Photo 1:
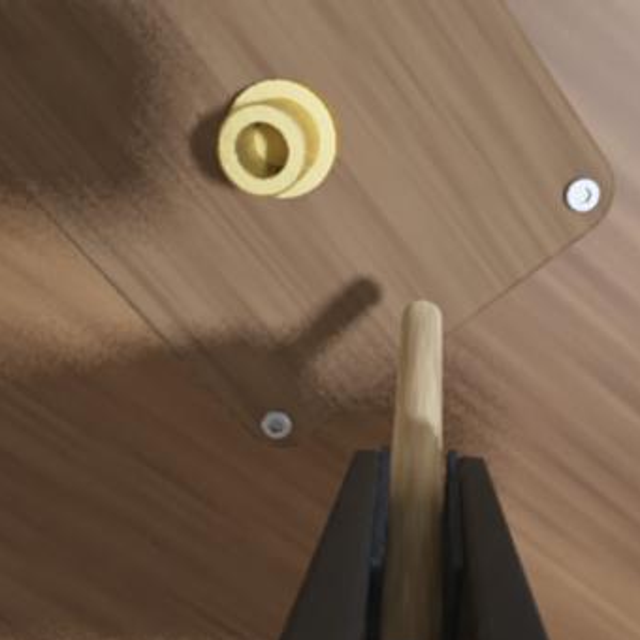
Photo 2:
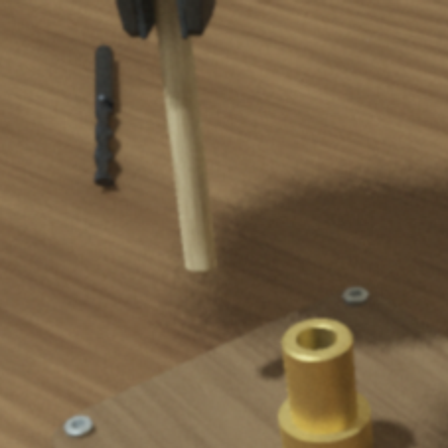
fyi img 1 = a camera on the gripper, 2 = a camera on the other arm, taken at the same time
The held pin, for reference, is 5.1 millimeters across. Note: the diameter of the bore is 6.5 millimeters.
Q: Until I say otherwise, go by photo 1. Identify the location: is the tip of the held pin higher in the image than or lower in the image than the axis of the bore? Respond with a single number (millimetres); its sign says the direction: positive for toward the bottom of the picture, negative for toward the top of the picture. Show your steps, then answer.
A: Tip at (421, 315), bore at (261, 150)
Gap along the axis ≈ 0.6 mm
Pushed straight in, it lands at (421, 314)
Its miss has a component of 162.6 px toward the bottom of the picture
Scale that way ≈ 8.16 px/mm
Offset = 162.6 / 8.16 = 19.9 mm
=> 19.9
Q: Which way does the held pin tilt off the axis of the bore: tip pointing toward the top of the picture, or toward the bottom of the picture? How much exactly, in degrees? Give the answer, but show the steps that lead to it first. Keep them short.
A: Tip at (421, 315)
50 mm back along its center line: (411, 616)
If it were straight, that would be at (418, 497)
The difference has a component of 128.4 px toward the bottom of the picture
At about 10.85 px/mm, that's 128.4 / 10.85 = 11.8 mm
Its back end leans asin(11.8 / 50) = 14° that way, so its tip points toward the top of the picture
=> Up, 14 degrees
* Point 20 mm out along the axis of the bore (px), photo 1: (226, 170)
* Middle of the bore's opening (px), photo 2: (316, 337)
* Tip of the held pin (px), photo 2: (202, 270)
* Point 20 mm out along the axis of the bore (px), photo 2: (304, 217)
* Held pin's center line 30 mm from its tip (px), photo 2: (178, 73)
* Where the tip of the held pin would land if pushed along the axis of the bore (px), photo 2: (202, 273)
